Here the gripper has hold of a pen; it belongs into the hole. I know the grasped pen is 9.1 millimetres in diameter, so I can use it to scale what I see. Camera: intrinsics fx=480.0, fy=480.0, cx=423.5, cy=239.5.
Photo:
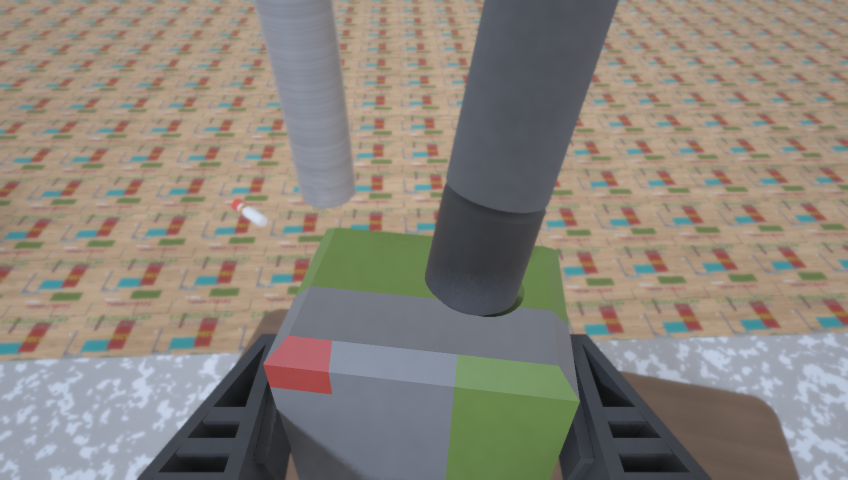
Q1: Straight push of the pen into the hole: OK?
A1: No. Tilt the pen's tail end 7.6 degrees left and 9.5 degrees towards the camera, pivoting on its leading end. Shift the pen 1.7 mm right and 8.9 mm away from the camera. Then guide it straight in.
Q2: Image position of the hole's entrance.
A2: [485, 287]
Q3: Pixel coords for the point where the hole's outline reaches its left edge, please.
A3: [446, 282]
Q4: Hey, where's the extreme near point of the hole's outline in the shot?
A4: [482, 316]
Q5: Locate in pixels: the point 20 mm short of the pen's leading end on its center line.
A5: [525, 85]
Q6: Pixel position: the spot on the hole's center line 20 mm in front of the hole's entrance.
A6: [505, 137]
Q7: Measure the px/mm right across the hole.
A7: 8.3
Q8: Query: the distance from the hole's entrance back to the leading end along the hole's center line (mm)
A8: 7.7 mm
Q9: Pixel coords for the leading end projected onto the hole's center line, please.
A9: [491, 238]
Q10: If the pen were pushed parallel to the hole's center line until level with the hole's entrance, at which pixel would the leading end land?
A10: [463, 342]
